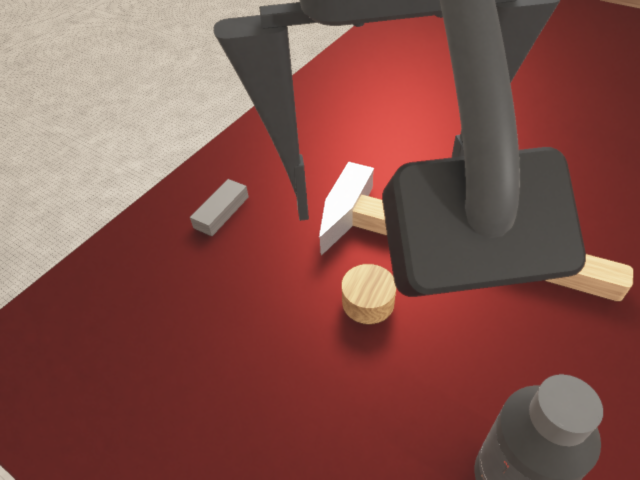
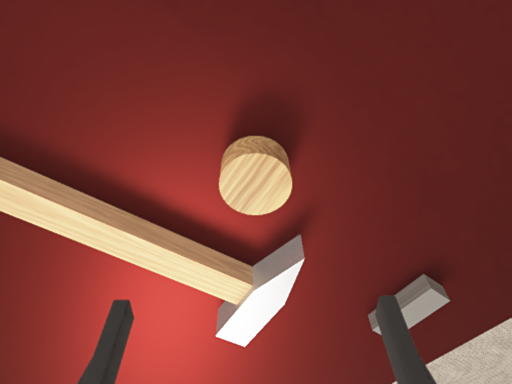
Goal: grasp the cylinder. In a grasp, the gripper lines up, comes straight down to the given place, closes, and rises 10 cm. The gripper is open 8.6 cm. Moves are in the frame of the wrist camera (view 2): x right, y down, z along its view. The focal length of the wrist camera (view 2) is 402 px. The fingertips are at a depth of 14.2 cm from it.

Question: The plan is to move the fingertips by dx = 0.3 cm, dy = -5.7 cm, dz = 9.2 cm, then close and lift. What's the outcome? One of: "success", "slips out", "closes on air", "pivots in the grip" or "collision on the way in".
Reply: success
